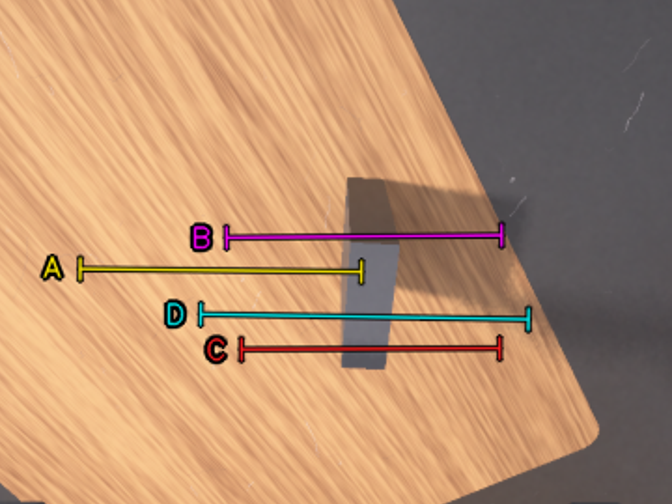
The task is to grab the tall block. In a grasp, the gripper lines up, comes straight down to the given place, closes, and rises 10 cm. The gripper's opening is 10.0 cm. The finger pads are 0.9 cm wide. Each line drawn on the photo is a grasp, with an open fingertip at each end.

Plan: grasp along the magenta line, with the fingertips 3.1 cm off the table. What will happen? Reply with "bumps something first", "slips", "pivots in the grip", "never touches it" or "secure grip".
secure grip
